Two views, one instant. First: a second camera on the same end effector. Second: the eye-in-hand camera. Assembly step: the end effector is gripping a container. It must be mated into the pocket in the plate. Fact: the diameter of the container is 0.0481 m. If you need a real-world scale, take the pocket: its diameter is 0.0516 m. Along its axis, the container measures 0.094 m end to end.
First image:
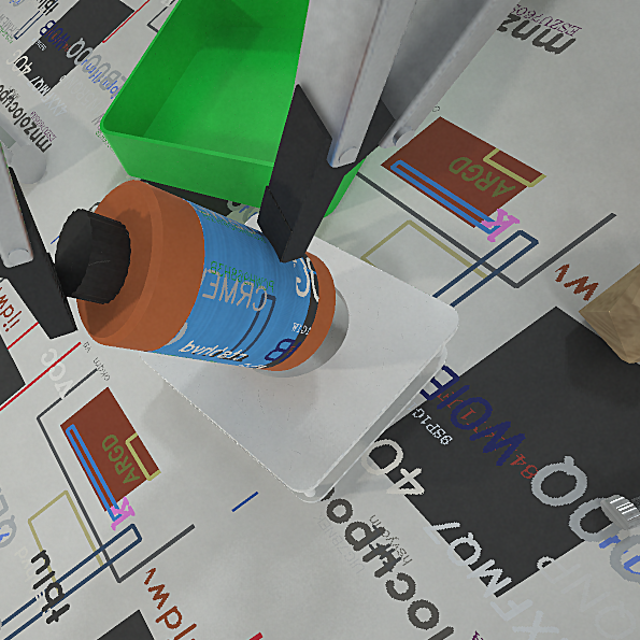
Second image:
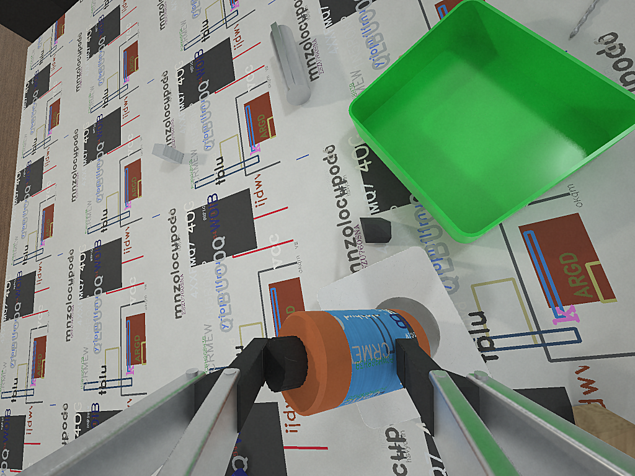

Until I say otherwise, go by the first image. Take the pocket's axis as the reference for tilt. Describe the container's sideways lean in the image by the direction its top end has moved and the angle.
Left, 32°
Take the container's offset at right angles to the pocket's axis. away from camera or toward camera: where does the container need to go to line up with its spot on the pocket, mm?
away from camera, 5 mm
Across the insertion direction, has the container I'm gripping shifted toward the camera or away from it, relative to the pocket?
It has shifted toward the camera.
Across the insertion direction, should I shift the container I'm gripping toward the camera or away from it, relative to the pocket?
I should shift it away from the camera.
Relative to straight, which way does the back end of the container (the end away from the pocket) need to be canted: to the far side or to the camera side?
Far side
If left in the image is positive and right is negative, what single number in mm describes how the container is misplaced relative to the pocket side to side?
-1 mm
